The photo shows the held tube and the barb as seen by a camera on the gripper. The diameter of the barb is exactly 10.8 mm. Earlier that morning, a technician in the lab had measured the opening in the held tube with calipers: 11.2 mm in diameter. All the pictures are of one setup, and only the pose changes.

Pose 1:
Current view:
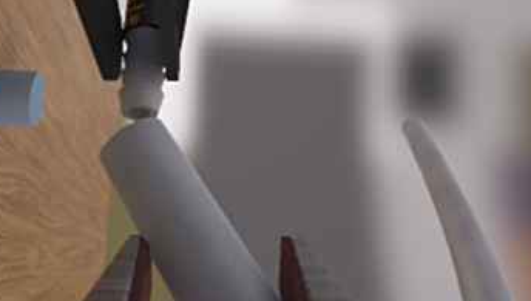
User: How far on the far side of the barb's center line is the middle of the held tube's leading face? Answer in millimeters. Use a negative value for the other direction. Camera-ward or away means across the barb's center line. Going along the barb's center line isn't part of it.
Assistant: 1.2
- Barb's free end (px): x=139, y=113

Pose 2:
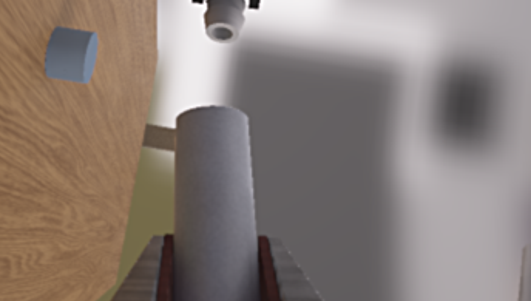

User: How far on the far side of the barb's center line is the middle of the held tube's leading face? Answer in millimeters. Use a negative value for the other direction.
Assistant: 0.0
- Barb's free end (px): x=222, y=33

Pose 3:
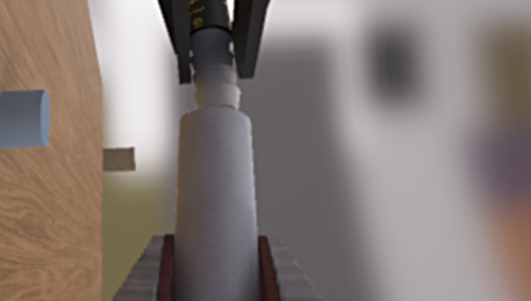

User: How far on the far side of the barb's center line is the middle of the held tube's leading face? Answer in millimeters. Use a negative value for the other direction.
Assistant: -0.7
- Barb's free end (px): x=219, y=113

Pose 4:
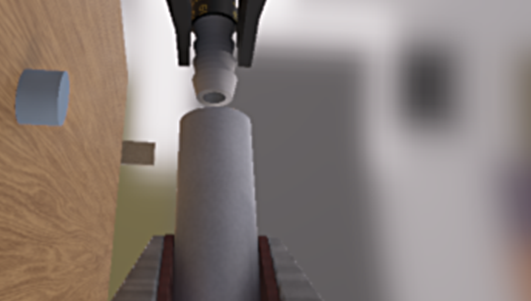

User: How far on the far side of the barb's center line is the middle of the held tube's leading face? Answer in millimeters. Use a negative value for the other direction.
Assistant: 0.0
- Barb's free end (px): x=214, y=97
